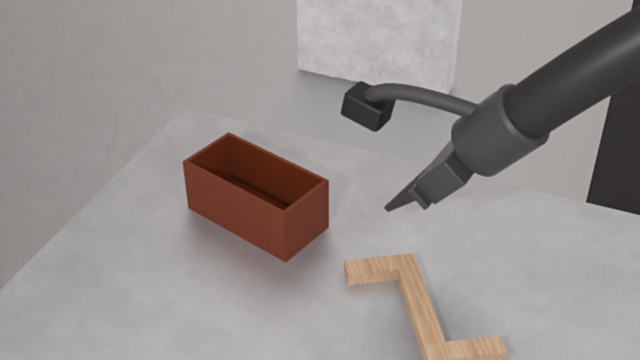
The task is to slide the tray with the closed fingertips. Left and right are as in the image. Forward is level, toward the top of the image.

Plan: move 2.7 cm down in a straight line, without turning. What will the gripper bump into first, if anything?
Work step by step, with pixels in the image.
Path of the gripper's tip: (387, 208) to (385, 230)
Height above the table: 4.7 cm to 2.0 cm
Nothing is in the way.
Answer: Nothing
